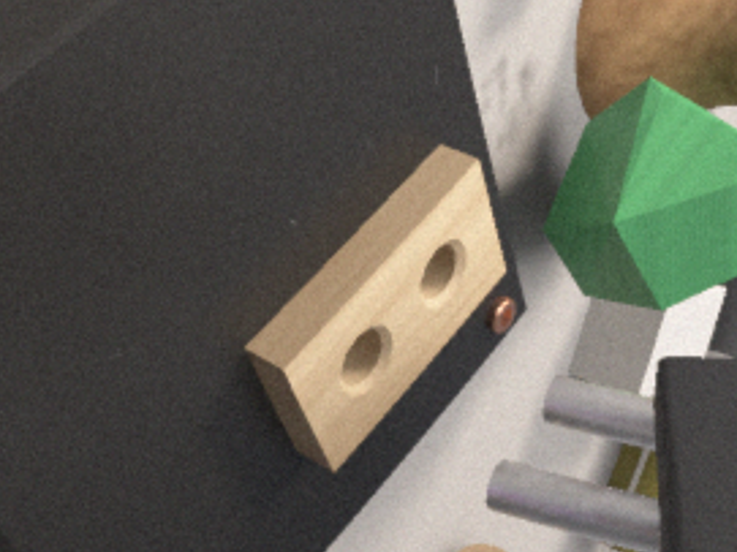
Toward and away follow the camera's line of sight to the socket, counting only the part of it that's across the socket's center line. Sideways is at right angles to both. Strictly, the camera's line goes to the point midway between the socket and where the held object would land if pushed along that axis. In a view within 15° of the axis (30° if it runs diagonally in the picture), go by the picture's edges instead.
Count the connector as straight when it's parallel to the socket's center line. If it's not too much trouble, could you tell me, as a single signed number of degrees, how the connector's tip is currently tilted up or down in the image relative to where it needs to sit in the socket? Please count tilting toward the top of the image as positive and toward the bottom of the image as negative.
-9°
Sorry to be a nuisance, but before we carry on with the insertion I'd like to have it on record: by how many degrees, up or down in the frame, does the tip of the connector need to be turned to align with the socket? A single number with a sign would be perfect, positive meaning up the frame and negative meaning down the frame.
+9°
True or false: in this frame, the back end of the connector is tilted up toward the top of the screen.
True
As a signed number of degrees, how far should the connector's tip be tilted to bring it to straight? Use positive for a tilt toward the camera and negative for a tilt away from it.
-6°
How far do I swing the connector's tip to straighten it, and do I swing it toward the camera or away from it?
6°, away from the camera
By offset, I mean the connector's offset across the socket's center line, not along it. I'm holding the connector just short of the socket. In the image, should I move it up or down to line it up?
up
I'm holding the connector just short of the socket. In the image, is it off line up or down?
down
